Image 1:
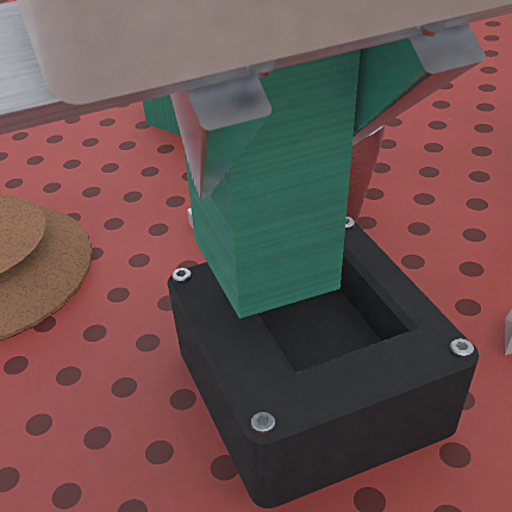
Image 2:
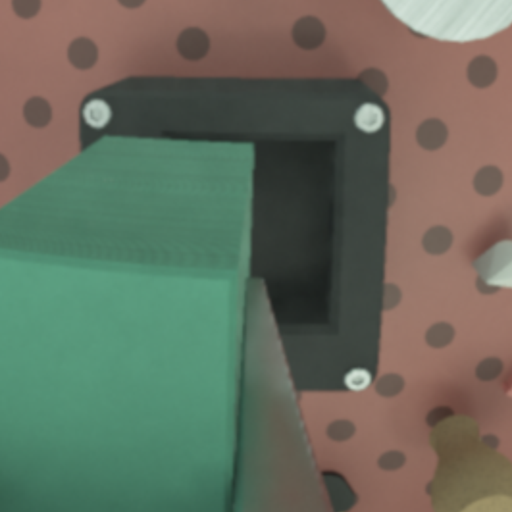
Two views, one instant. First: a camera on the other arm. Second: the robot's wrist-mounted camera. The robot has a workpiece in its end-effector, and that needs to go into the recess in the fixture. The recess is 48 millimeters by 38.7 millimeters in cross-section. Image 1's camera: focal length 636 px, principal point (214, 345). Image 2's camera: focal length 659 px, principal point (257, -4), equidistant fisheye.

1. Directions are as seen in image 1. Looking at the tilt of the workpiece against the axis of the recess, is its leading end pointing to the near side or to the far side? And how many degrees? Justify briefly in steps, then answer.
If it were straight, the workpiece would be seen about 50° from end-on
It's seen about 52° from end-on
Its rear end leans 52 - 50 = 2° to the far side, so its leading end points to the near side
Answer: Near side, 2°
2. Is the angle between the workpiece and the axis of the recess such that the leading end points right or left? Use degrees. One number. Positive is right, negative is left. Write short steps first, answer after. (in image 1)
Leading end at (263, 265)
30 mm back along its center line: (261, 179)
If it were straight, that would be at (259, 181)
The difference has a component of 1.6 px right
At about 3.63 px/mm, that's 1.6 / 3.63 = 0.4 mm
Its rear end leans asin(0.4 / 30) = 1° that way, so its leading end points left
Answer: -1
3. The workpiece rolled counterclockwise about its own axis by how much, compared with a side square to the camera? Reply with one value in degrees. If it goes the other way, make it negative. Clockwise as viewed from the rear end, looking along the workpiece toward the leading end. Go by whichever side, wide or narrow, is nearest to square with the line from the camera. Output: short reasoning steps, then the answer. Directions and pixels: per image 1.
Across its leading end, its midline runs from (218, 278) to (307, 252)
Square to the camera, that would run from (215, 267) to (311, 263)
So it's rolled about 22° counterclockwise
Answer: 22
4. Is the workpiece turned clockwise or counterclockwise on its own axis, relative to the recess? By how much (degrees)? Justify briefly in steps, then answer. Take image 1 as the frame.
Across its leading end, its midline runs from (218, 278) to (307, 252)
Matched to the recess, that would run from (218, 278) to (306, 252)
So it's rolled about 2° clockwise
Answer: Clockwise, 2°
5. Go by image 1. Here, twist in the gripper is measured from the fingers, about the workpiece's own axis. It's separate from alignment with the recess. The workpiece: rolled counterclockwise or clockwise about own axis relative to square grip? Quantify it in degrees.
Clockwise, 2°
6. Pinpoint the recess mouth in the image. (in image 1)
(316, 298)
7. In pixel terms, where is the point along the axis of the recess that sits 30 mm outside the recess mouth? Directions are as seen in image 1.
(319, 221)
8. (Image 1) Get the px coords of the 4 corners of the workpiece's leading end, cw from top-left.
(198, 243), (282, 220), (335, 289), (241, 318)
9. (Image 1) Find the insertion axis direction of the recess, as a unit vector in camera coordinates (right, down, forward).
[0.09, 0.68, 0.73]
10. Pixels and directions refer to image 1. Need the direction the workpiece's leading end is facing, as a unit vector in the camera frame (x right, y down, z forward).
[0.08, 0.70, 0.71]
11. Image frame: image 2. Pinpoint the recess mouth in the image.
(252, 239)
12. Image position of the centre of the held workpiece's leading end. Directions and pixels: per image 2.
(177, 231)
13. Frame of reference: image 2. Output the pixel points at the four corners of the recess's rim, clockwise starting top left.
(169, 139), (336, 141), (330, 328), (173, 324)
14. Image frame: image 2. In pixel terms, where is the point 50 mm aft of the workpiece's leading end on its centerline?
(131, 335)
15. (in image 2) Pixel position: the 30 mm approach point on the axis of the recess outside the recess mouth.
(244, 290)
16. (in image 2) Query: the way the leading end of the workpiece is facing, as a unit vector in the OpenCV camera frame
[0.02, 0.04, 1.00]
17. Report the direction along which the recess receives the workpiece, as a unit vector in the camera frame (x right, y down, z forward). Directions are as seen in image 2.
[0.04, 0.03, 1.00]
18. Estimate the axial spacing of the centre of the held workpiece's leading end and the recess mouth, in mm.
14.8 mm
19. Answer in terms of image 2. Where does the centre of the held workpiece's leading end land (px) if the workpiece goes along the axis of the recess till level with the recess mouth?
(187, 211)
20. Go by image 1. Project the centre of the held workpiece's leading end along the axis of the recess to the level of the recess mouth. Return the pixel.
(265, 300)
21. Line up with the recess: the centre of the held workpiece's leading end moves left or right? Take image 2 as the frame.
Right
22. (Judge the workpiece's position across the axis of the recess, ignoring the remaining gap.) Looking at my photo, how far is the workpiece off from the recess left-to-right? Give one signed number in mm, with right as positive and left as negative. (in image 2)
-16.6 mm
